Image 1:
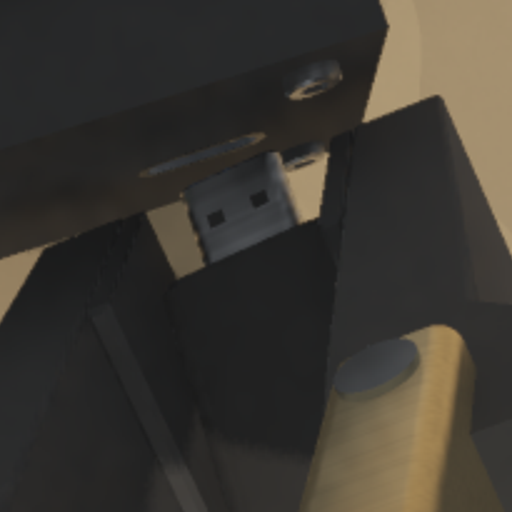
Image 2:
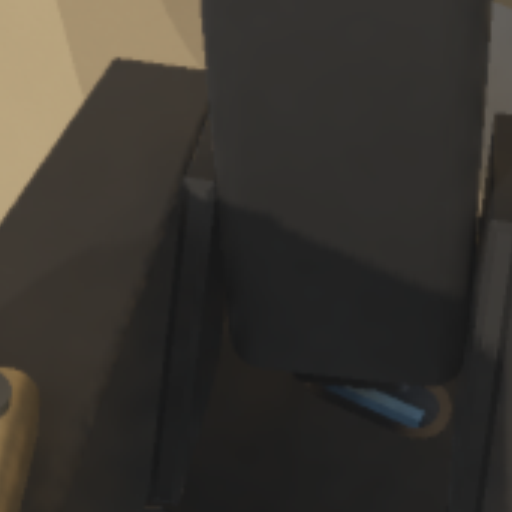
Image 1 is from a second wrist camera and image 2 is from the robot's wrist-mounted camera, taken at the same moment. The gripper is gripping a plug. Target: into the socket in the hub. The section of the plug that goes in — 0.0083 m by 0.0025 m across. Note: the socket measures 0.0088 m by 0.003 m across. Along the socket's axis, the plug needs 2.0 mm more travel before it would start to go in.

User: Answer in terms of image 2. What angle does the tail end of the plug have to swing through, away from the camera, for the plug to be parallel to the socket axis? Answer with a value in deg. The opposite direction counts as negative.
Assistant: 6
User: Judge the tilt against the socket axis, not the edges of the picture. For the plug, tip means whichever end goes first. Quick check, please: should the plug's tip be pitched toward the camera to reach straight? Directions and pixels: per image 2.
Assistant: Yes
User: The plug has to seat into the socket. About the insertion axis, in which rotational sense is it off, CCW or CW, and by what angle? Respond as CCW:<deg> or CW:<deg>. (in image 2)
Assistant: CCW:18
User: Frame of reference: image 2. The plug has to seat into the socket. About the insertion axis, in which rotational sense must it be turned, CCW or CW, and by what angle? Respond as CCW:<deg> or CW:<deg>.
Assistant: CW:18
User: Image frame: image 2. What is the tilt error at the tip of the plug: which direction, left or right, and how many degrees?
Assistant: Right, 3°
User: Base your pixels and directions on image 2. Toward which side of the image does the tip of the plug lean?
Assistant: Right
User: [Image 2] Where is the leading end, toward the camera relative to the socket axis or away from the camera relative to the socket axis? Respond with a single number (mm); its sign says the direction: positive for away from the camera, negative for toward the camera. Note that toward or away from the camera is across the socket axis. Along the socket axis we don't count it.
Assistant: -0.2
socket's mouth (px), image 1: (202,154)
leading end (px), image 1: (229,171)
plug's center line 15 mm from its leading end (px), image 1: (294,360)
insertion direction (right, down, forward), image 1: [-0.32, -0.88, 0.36]
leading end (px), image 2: (352,371)
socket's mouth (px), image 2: (376,389)
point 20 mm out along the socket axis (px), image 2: (400,205)
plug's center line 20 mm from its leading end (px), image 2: (351,209)
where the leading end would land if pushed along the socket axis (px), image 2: (350,388)
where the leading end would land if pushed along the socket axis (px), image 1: (221,146)
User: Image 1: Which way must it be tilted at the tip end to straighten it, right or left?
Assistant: right
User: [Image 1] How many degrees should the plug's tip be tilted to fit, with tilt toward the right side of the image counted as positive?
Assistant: 2°
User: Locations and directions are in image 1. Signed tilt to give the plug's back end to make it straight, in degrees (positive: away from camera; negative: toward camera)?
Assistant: +6°
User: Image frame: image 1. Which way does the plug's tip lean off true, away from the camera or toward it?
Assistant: Away
